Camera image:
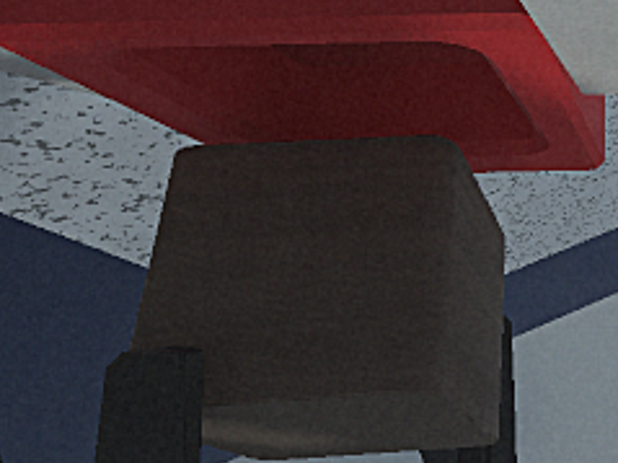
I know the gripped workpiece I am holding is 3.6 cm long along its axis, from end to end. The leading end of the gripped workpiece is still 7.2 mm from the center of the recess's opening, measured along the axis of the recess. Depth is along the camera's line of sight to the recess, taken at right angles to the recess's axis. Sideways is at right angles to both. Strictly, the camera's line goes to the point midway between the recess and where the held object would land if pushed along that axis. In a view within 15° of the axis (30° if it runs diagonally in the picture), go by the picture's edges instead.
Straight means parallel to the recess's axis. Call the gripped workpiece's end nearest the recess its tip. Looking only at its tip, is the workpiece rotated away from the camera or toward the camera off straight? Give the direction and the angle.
Away from the camera, 12.8°
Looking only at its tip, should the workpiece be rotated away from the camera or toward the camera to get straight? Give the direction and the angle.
Toward the camera, 12.8°
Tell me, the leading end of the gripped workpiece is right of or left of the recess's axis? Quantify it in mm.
Right, 0.5 mm
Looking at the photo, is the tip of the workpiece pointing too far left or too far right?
It's pointing too far right.
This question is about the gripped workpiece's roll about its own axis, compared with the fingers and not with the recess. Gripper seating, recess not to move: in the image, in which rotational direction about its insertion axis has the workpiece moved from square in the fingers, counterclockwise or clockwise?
Clockwise
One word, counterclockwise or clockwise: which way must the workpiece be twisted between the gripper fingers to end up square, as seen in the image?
counterclockwise
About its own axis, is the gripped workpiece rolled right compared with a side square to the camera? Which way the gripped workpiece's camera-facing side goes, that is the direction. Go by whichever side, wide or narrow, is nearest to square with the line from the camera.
No
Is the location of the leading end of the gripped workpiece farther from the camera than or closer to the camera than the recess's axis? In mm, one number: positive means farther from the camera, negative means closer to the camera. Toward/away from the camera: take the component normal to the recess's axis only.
22.2
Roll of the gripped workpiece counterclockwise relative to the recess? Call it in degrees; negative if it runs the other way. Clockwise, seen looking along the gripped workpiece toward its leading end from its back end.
-2.3
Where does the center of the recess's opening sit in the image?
[363, 112]
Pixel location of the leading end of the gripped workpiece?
[361, 200]
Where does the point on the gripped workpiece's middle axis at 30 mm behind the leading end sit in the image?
[339, 389]
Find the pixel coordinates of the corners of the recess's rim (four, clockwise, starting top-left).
[106, 56], [466, 47], [542, 151], [291, 157]
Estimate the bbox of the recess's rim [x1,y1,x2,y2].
[106, 47, 542, 157]
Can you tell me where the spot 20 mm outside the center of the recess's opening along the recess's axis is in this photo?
[354, 259]
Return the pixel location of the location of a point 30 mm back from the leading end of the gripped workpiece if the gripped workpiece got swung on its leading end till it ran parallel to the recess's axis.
[349, 395]
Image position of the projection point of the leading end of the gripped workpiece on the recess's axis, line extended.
[360, 163]
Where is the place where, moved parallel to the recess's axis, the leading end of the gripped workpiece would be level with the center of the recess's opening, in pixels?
[364, 157]
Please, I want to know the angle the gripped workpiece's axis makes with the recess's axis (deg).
13.1°
